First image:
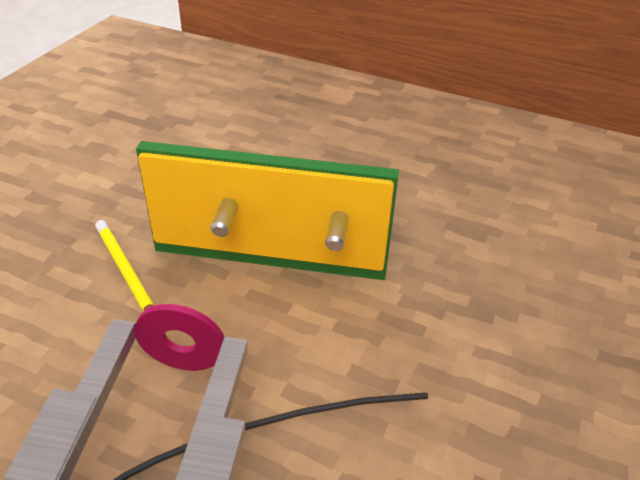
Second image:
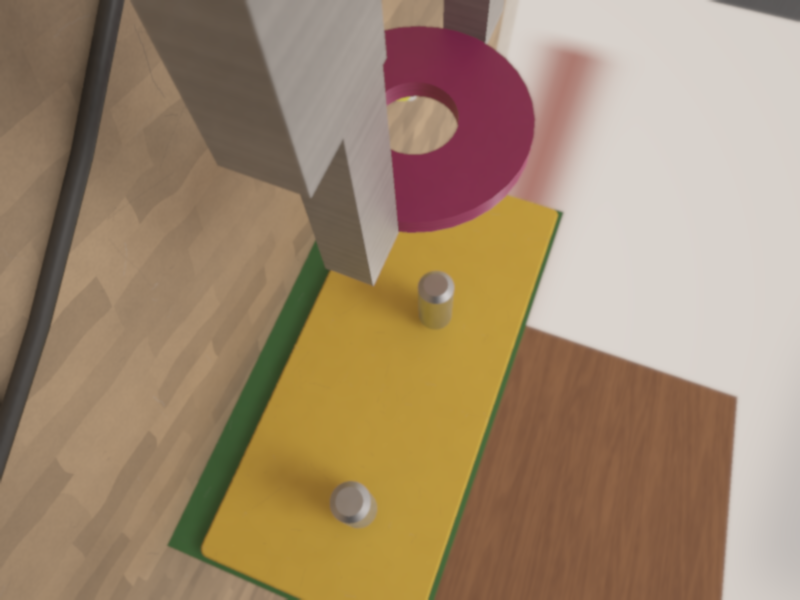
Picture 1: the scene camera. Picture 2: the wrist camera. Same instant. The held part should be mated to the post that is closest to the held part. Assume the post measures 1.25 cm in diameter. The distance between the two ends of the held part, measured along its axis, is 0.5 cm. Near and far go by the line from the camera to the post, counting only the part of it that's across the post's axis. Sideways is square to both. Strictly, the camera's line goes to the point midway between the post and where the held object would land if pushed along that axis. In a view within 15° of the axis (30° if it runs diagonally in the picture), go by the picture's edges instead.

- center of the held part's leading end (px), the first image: (181, 335)
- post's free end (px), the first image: (218, 231)
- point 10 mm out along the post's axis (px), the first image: (214, 241)
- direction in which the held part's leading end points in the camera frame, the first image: [0.16, -0.66, 0.74]
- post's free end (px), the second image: (435, 284)
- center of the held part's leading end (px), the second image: (415, 131)
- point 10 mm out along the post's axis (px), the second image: (436, 272)
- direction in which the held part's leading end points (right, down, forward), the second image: [0.04, 0.38, 0.92]
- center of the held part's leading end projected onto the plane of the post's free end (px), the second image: (420, 283)
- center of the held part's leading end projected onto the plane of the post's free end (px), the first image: (221, 237)

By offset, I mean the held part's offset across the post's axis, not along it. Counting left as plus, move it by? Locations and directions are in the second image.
-5.4 mm

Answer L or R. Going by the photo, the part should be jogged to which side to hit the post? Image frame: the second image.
R

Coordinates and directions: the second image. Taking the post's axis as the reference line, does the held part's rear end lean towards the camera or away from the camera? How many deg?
0°

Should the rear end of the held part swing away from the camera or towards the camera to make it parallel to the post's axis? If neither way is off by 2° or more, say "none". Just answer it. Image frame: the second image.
none

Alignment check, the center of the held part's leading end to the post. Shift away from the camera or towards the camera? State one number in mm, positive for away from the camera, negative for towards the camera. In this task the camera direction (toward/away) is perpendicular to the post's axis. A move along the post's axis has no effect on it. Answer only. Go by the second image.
-0.5

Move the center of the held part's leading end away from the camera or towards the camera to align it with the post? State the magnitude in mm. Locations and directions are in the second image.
towards, 0.5 mm

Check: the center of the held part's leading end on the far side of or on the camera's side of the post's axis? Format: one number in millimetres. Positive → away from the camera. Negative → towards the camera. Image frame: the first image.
4.4
